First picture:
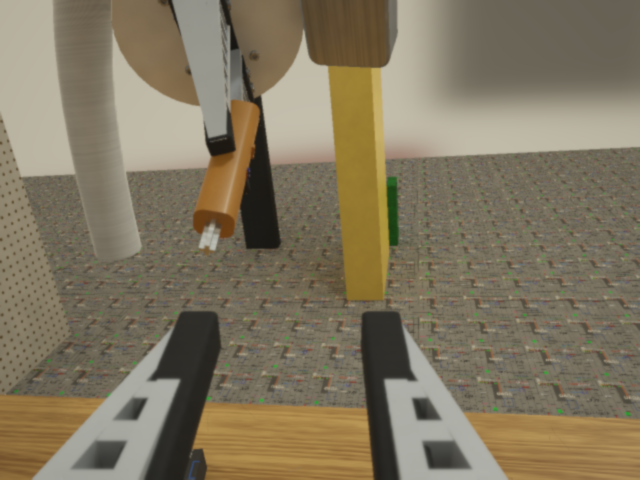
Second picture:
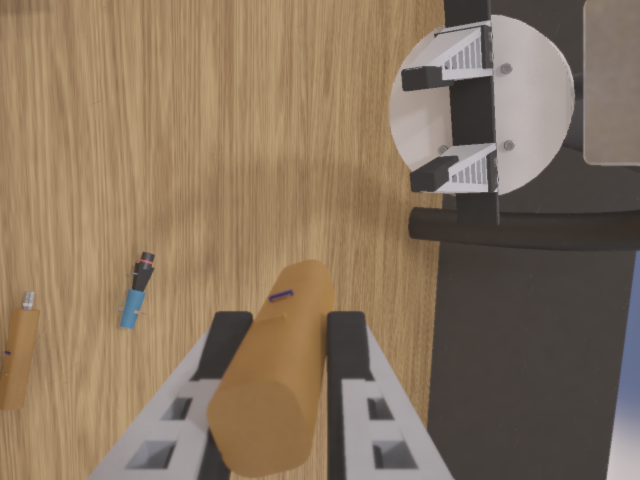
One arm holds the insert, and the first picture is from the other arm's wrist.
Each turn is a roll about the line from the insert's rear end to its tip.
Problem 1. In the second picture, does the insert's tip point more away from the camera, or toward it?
away

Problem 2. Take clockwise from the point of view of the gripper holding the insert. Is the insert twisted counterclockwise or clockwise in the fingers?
counterclockwise
